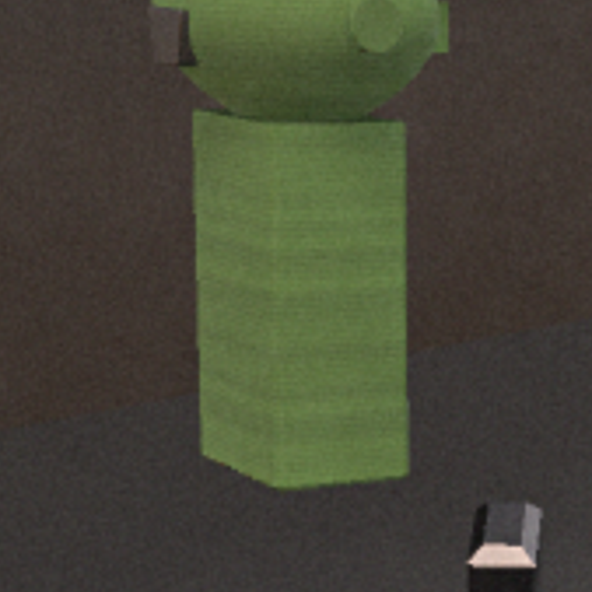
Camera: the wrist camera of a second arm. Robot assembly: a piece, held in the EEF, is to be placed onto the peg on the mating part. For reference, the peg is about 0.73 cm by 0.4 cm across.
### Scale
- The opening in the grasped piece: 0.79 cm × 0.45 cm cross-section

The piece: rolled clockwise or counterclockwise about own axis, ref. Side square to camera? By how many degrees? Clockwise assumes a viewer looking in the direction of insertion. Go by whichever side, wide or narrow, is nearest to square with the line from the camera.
counterclockwise, 24°
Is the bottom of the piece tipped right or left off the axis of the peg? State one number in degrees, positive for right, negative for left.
-1
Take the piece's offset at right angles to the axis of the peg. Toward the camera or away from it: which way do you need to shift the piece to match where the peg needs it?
Toward
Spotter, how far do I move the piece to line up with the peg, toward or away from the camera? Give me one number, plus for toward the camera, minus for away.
+3 mm
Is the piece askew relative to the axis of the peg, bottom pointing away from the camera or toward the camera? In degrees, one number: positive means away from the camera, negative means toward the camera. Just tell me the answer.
-15
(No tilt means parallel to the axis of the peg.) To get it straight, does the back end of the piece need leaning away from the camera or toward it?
Toward the camera
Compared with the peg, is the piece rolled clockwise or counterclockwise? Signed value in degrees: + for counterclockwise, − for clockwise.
32
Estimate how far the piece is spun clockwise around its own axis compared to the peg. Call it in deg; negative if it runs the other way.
-32
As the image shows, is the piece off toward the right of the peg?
No
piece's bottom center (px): x=303, y=467
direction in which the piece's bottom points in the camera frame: [-0.04, 0.97, 0.23]
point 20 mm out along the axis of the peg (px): x=505, y=210
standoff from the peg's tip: 3 mm
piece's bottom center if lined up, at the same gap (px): x=505, y=486
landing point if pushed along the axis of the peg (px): x=304, y=504
